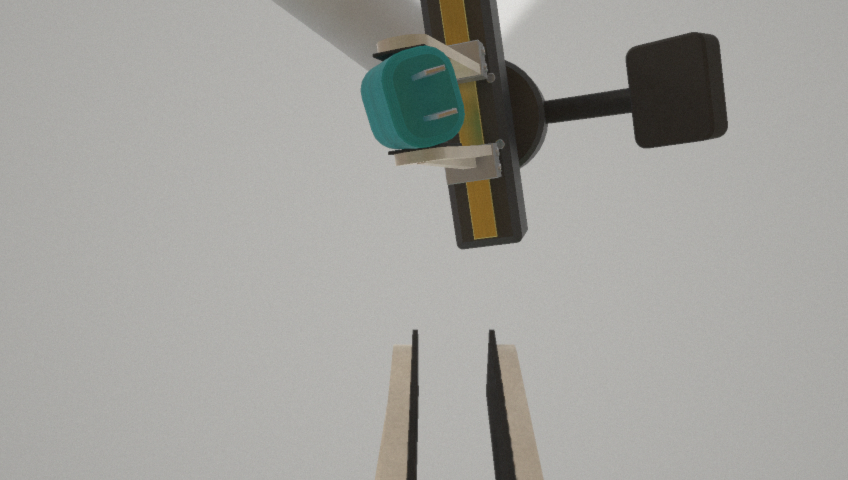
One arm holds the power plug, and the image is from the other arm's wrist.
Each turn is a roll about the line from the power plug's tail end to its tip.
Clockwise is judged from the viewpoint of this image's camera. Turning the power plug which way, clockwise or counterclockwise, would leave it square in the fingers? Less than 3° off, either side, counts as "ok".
Clockwise
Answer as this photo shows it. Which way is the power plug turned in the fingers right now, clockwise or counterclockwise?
Counterclockwise
